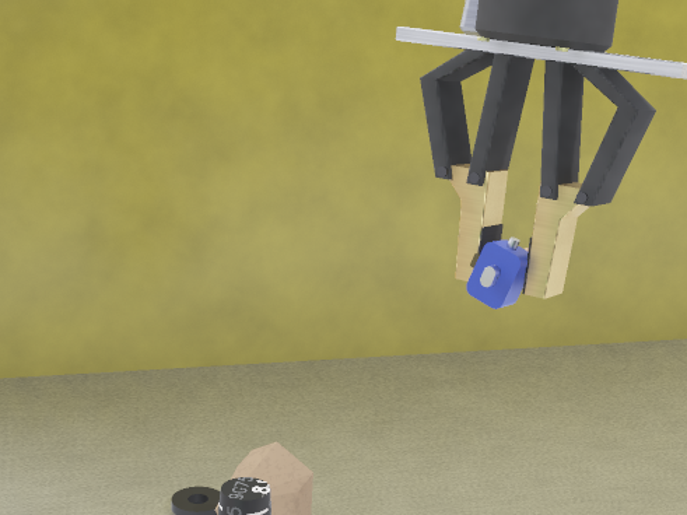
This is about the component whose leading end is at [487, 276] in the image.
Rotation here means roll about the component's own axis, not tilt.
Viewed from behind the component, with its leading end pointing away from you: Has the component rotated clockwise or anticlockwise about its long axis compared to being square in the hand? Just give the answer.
anticlockwise
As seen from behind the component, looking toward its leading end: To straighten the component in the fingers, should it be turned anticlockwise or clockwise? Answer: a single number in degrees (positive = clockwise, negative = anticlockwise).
17
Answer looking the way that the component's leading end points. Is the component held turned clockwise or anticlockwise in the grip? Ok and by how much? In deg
anticlockwise, 17°
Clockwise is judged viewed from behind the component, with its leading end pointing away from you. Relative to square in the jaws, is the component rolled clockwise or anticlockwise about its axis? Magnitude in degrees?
anticlockwise, 17°
